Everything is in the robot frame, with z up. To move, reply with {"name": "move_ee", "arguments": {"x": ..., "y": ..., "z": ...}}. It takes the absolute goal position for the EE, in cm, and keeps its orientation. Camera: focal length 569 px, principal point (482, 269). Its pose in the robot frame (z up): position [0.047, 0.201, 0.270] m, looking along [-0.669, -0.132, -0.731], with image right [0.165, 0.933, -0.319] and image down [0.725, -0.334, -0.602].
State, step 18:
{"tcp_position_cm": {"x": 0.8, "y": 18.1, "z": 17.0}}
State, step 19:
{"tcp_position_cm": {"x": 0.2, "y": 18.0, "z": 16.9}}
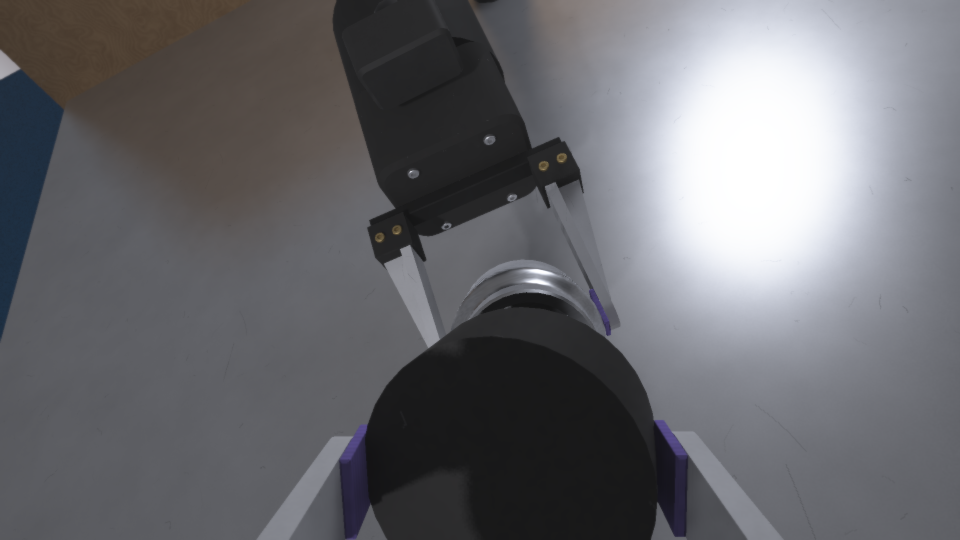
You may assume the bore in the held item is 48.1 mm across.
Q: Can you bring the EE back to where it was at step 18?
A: {"name": "move_ee", "arguments": {"x": 0.8, "y": 18.1, "z": 17.0}}
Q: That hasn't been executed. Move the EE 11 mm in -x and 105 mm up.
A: {"name": "move_ee", "arguments": {"x": -0.9, "y": 18.0, "z": 27.4}}
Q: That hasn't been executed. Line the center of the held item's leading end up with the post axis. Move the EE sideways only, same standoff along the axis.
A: {"name": "move_ee", "arguments": {"x": 0.3, "y": 18.2, "z": 16.7}}
